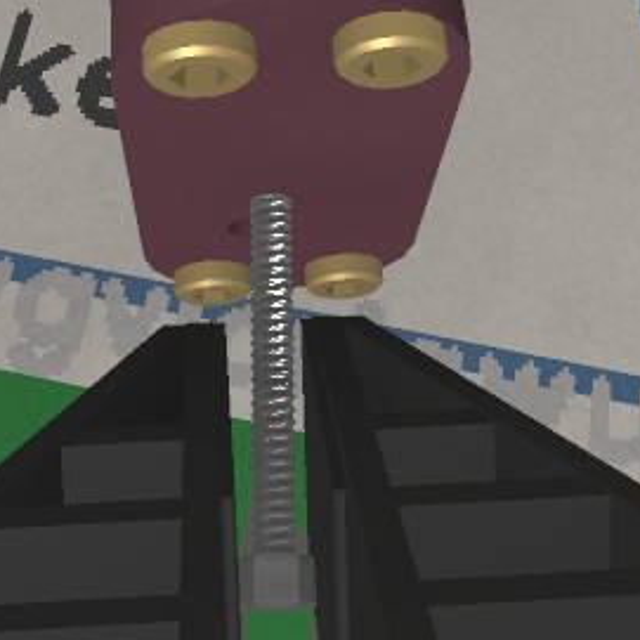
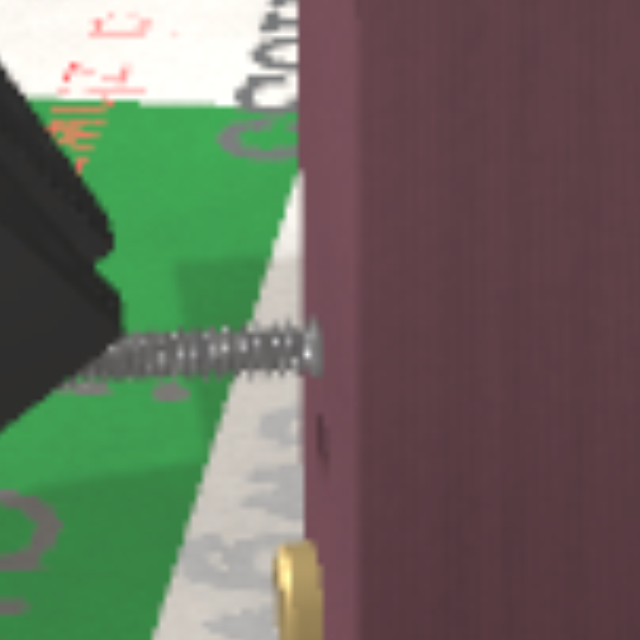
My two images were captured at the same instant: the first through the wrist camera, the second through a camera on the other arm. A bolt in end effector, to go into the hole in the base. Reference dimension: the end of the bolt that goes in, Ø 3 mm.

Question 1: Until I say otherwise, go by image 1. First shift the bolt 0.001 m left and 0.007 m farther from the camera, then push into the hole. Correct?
No. Swing the bolt's rear end 3° right, pivoting on its tip. Then make that move, and push it straight in.
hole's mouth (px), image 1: (256,227)
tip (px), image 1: (270,199)
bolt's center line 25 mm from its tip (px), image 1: (275,592)
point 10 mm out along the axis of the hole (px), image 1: (264,364)
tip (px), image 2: (320,348)
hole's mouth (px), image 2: (323,457)
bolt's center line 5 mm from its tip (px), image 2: (216,352)
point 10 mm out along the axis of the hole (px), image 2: (119,471)
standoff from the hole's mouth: 0.000 m
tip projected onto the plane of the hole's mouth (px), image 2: (325,347)
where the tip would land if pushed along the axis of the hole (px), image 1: (270,196)
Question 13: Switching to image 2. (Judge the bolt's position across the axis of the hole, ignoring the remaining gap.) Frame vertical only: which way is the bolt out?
Toward the top
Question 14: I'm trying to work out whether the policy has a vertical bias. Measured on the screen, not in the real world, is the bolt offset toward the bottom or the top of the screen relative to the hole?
Top
